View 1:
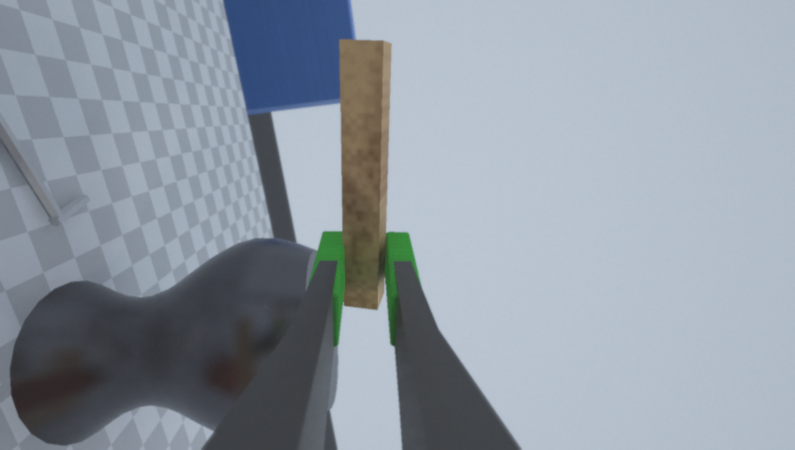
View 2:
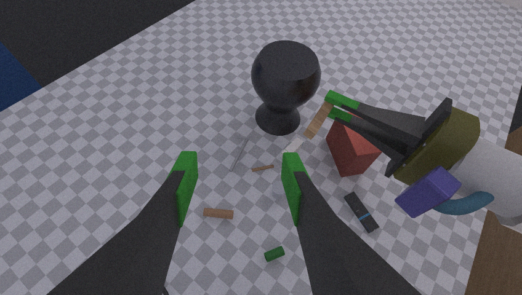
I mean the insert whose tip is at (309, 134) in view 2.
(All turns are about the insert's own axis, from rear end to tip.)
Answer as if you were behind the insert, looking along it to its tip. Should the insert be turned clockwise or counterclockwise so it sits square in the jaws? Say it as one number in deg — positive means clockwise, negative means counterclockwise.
13
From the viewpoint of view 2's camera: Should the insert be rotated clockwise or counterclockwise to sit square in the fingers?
Counterclockwise
